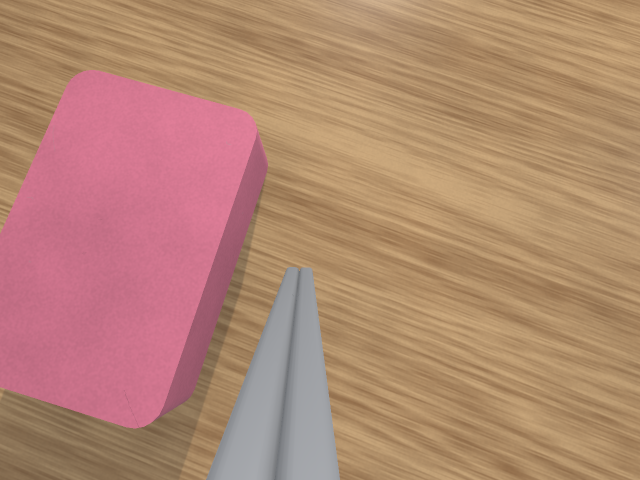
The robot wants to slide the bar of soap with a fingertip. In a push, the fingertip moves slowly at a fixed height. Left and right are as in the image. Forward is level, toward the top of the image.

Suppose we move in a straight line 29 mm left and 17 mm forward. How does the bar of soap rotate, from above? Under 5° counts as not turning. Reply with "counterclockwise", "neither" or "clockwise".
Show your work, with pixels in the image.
The push goes from (299, 284) to (190, 218).
In the image, it goes mostly left.
The center of mass is at (133, 242). Projected to the push's height, it's at (127, 240).
The push's line passes above the center of mass.
Pushing left, above the center of mass, turns it counterclockwise.
Answer: counterclockwise
